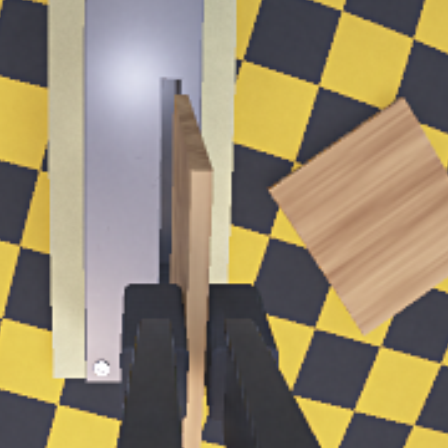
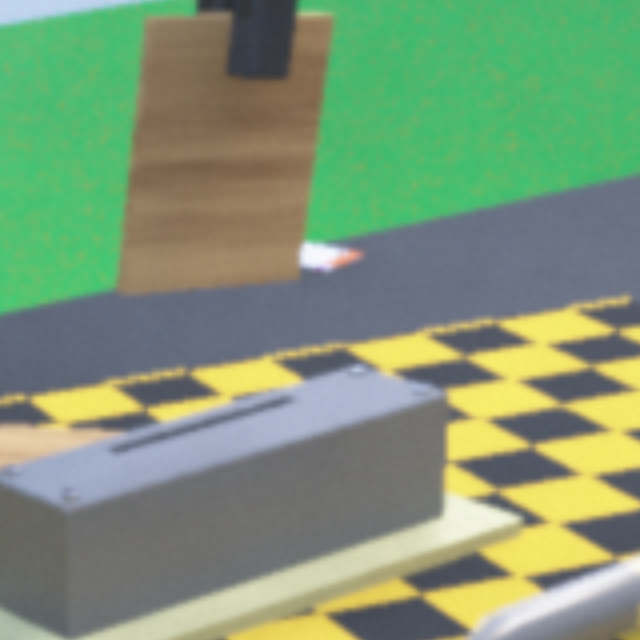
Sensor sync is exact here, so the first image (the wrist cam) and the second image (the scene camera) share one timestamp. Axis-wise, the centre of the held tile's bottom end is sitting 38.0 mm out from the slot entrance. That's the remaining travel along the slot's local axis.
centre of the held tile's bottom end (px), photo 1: (178, 214)
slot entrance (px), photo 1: (169, 184)
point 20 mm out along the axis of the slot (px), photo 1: (172, 194)
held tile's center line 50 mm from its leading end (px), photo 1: (189, 298)
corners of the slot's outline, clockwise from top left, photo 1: (162, 79), (180, 79), (175, 284), (158, 284)
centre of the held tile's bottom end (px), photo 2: (209, 286)
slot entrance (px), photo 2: (203, 423)
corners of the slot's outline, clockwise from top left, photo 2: (104, 448), (284, 395), (298, 400), (117, 453)
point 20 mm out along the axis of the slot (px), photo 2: (203, 353)
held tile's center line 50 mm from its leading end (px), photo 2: (232, 96)
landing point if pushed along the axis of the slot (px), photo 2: (208, 421)
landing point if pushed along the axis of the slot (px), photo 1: (171, 191)
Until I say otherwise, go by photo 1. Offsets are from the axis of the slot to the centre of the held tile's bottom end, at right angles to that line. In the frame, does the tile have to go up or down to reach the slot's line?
It has to go up in the frame.
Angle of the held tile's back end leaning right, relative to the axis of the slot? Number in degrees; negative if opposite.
-1
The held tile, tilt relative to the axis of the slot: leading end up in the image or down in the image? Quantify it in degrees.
up, 8°
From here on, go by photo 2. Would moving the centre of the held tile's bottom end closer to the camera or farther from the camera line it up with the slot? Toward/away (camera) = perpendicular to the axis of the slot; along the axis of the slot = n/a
closer
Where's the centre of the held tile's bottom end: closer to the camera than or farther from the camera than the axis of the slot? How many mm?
farther, 2 mm
